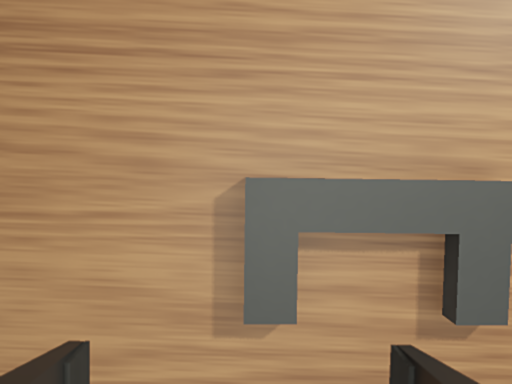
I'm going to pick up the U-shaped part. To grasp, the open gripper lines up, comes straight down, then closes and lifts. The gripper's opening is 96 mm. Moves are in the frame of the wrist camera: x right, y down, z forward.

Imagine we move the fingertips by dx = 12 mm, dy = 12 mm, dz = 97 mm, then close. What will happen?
It's held firmly, and lifts cleanly.

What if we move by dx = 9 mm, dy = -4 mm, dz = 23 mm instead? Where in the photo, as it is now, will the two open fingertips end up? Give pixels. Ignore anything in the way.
(137, 327) and (393, 330)

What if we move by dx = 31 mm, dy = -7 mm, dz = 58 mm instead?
(207, 296) and (416, 299)
